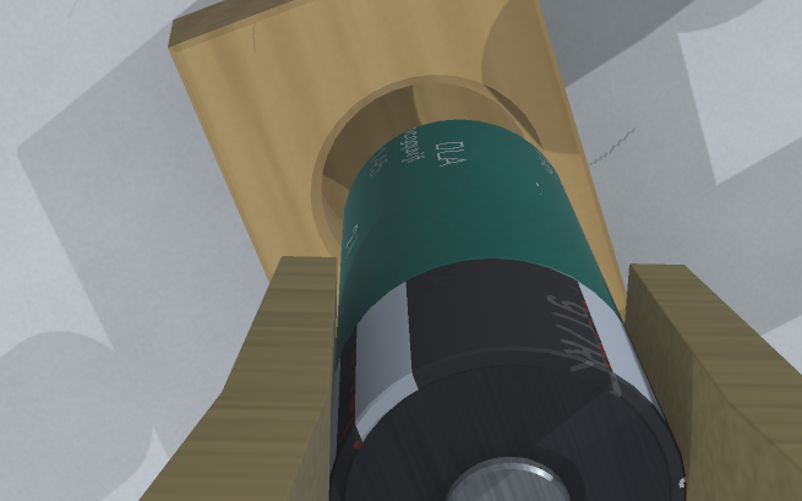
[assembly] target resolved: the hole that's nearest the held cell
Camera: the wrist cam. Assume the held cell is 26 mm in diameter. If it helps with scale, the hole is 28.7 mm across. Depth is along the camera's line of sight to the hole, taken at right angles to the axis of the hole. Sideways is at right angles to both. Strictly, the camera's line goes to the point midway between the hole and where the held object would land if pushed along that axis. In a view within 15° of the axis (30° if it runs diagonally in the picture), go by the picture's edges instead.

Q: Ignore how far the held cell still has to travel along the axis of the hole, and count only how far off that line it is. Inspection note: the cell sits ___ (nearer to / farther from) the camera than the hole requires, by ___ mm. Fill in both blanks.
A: Nearer to, 3.1 mm
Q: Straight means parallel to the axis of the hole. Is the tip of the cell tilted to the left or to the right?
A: The tip is tilted to the right.
